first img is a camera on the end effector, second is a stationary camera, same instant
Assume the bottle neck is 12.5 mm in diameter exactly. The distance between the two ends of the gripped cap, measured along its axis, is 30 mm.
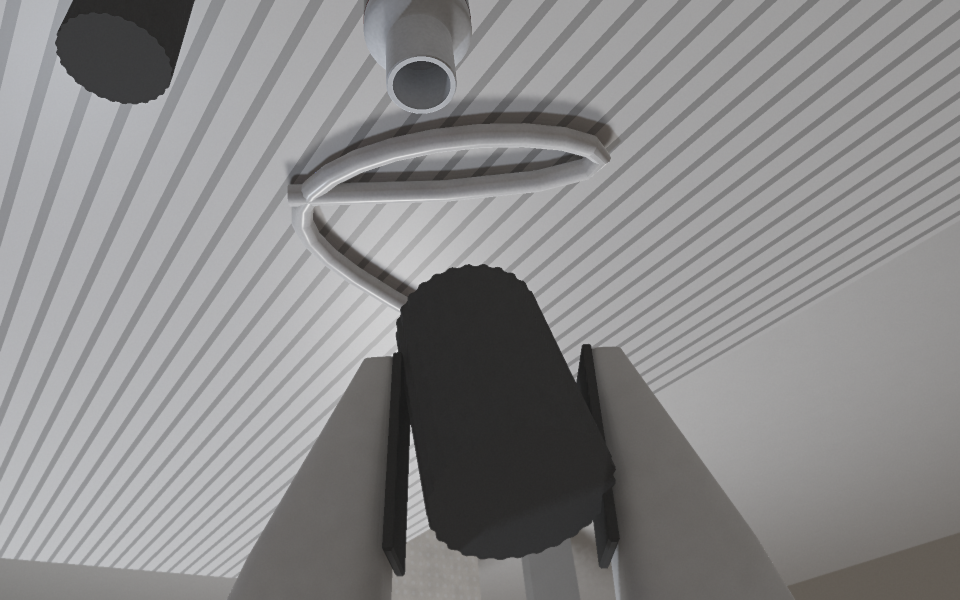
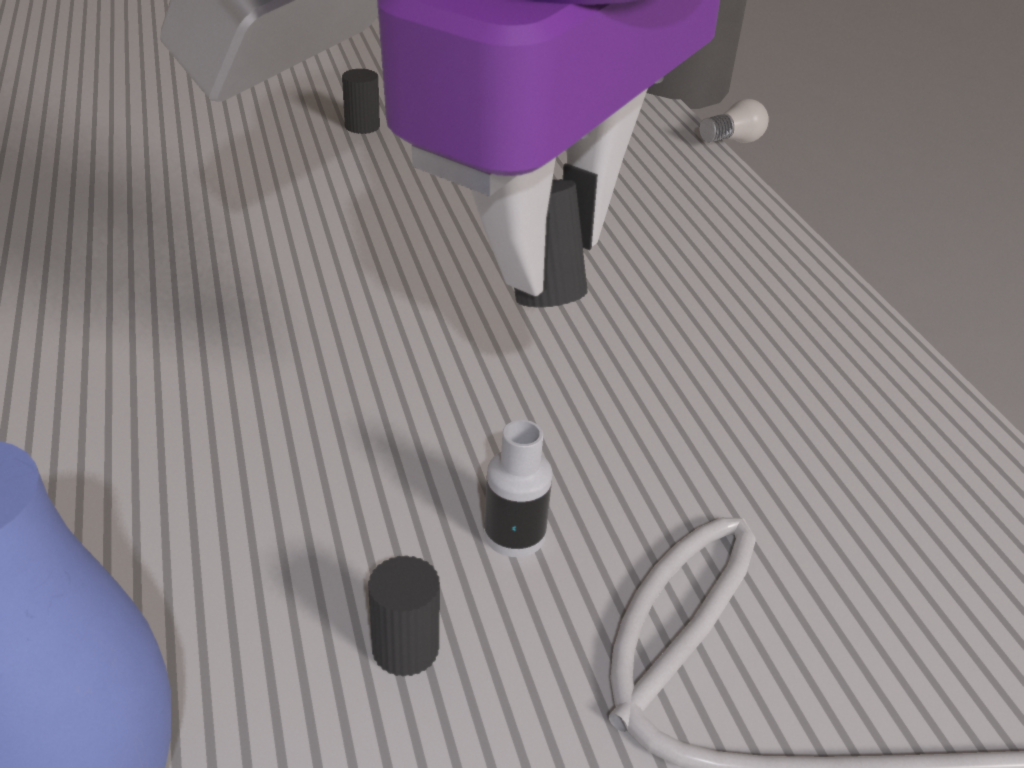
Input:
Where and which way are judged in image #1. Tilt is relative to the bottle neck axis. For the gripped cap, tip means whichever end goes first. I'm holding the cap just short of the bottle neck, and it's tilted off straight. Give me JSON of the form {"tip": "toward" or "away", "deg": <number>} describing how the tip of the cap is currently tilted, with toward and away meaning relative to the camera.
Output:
{"tip": "away", "deg": 18.7}
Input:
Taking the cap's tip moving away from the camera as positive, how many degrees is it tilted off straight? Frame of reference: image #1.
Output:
18.7°
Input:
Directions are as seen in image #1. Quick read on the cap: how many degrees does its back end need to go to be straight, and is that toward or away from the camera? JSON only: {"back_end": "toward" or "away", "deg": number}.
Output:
{"back_end": "away", "deg": 18.7}
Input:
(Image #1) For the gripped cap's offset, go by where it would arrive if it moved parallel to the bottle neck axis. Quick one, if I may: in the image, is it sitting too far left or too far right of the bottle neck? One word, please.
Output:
right
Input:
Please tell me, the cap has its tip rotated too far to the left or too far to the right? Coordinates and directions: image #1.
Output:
Too far to the left.
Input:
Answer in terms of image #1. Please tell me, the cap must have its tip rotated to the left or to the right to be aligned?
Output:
To the right.
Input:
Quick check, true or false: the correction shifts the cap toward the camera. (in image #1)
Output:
True
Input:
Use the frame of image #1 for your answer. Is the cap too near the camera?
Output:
No
